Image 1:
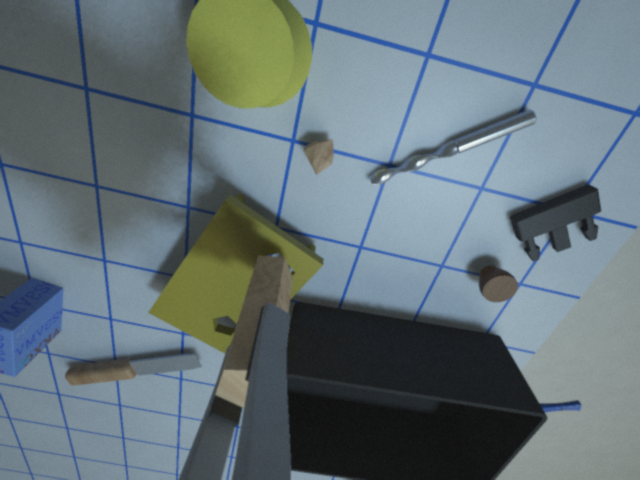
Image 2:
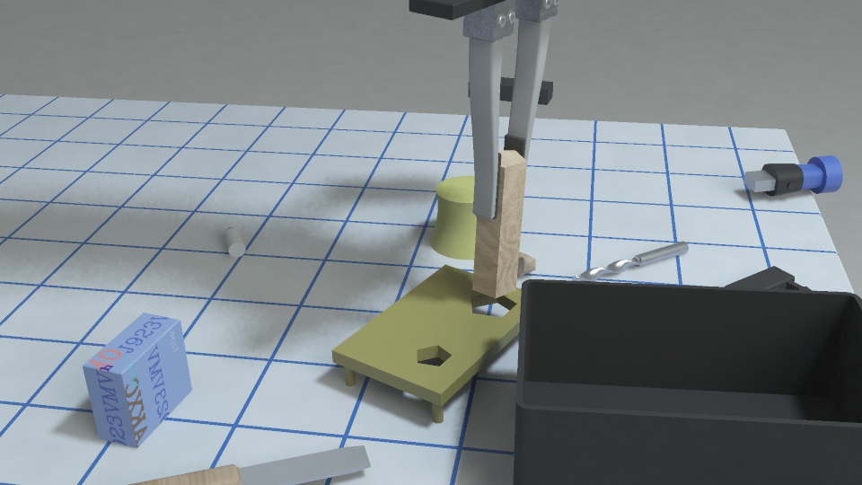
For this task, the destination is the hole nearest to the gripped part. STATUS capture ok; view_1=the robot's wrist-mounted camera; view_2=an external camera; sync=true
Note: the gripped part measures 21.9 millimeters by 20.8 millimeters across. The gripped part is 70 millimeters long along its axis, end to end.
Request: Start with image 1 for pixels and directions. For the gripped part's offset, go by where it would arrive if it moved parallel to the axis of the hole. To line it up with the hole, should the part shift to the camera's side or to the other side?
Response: the other side
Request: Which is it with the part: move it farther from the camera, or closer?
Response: Move it farther from the camera, 6 mm.
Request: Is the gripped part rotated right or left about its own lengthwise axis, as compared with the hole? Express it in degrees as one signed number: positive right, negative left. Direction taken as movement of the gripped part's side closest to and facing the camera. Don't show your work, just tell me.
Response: +19
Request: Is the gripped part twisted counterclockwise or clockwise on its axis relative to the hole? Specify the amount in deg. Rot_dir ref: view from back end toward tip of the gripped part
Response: 19° clockwise
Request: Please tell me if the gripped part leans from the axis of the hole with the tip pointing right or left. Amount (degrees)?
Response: 3° left
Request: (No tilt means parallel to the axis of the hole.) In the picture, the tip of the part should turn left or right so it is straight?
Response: right
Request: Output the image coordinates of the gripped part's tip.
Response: (272, 271)
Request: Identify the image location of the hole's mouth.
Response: (272, 271)
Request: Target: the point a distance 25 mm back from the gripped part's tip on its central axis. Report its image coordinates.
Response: (265, 302)
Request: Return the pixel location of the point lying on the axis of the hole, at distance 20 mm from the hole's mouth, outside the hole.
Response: (265, 294)
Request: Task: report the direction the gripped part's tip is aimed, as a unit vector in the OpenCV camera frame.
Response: [0.00, -0.49, 0.87]
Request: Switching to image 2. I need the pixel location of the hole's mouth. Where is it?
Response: (491, 304)
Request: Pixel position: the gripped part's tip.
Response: (493, 286)
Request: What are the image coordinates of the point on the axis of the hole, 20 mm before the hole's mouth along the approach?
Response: (492, 270)
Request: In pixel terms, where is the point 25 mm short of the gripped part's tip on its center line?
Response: (496, 242)
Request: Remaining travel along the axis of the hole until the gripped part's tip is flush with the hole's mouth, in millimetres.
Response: 7 mm
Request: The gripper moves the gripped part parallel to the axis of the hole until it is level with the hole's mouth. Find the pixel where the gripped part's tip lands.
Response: (493, 298)
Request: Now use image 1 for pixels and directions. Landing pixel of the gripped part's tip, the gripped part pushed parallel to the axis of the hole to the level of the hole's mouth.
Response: (274, 263)
